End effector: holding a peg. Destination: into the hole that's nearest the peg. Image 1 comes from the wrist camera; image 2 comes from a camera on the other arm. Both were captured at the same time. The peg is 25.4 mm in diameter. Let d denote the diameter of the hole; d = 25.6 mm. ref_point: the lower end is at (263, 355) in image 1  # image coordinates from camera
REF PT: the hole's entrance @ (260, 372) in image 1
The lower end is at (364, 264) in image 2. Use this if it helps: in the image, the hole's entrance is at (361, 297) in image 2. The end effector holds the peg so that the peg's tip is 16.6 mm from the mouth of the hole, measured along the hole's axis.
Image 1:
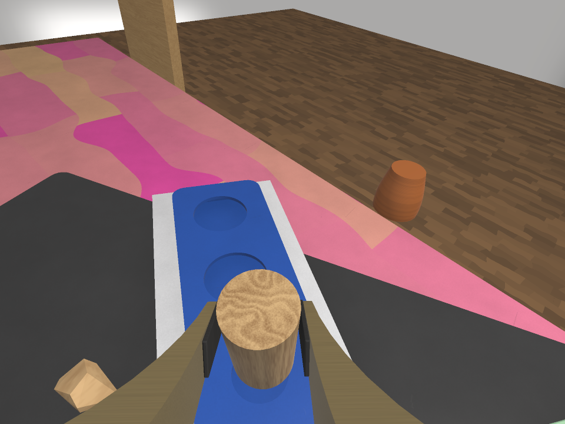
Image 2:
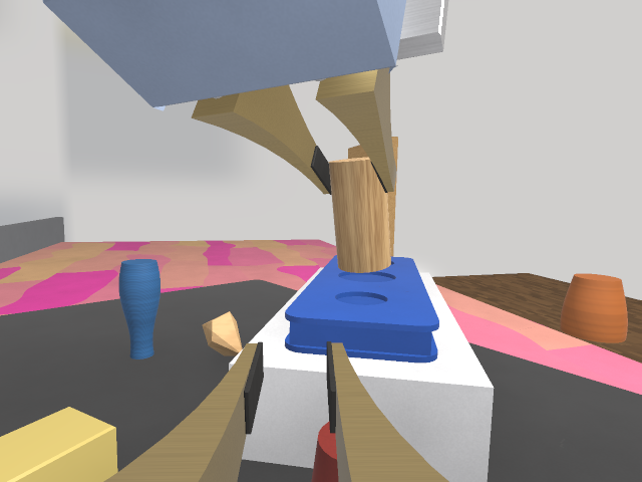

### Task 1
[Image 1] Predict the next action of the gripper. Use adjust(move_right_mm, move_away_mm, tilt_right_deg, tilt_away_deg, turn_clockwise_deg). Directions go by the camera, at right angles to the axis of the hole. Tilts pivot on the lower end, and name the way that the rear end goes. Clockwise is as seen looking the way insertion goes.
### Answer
adjust(-1.1, 0.0, 3, 10, 0)
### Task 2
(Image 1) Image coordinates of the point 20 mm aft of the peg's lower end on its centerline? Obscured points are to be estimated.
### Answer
(261, 339)
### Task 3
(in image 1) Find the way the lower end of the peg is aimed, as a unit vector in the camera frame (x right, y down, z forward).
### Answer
[-0.01, 0.62, 0.78]
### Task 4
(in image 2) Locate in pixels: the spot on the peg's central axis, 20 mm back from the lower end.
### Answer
(361, 223)
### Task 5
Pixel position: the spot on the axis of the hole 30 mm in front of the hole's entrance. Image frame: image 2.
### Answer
(363, 236)
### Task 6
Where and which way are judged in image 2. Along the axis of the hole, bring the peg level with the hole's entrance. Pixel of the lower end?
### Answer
(363, 298)
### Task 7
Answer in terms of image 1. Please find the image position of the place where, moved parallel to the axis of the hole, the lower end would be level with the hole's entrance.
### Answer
(262, 372)
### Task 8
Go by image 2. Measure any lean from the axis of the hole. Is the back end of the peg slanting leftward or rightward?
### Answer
It slants leftward.
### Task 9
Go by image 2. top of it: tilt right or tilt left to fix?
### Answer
right
